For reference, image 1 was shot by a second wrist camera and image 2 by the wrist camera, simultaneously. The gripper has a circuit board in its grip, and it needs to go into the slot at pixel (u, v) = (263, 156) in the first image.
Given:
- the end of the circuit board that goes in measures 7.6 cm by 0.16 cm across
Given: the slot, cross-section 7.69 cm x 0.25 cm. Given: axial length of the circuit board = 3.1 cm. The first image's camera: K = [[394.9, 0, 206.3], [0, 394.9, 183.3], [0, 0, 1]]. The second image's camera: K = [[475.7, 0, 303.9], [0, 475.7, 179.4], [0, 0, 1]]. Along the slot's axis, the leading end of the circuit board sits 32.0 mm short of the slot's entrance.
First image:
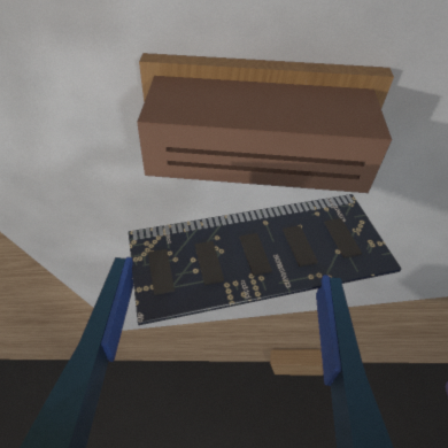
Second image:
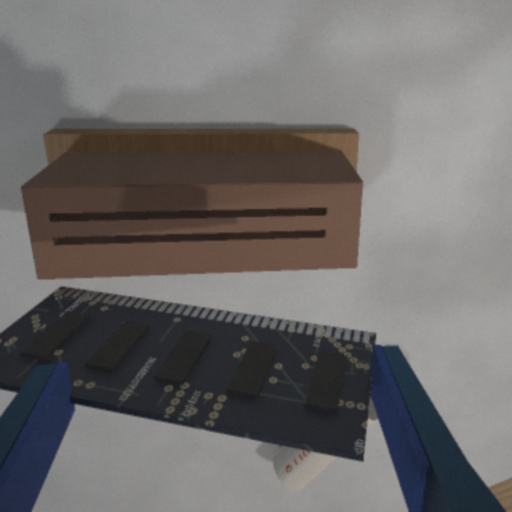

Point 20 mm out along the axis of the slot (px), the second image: (185, 272)

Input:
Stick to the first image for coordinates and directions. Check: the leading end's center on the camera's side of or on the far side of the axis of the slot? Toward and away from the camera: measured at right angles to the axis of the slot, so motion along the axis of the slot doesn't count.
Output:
Camera's side
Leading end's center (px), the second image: (209, 310)
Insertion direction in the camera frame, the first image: [0.10, -0.71, 0.70]
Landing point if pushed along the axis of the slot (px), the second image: (216, 246)
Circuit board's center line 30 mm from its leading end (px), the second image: (140, 411)
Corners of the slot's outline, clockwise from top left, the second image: (55, 237), (323, 229), (323, 237), (56, 245)
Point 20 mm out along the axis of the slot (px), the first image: (263, 194)

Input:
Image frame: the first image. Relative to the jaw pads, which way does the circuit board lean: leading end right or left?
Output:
Left
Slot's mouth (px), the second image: (194, 237)
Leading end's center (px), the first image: (245, 212)

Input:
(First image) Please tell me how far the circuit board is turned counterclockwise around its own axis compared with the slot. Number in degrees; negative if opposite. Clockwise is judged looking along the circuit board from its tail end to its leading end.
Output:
0

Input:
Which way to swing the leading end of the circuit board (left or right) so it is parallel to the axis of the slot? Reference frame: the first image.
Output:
Right

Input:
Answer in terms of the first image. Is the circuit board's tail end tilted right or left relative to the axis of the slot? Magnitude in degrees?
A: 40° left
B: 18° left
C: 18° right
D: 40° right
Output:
C
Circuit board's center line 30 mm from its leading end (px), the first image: (276, 294)
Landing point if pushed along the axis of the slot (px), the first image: (248, 149)

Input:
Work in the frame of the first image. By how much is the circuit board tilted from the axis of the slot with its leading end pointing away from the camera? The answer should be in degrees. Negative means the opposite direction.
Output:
-1
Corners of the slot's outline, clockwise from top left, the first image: (167, 147), (363, 161), (361, 166), (168, 151)

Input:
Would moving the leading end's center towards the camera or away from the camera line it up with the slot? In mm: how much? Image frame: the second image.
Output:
Towards, 1.7 mm

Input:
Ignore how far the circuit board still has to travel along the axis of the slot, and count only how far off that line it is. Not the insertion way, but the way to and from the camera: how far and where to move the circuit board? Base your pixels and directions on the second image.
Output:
1.7 mm closer to the camera
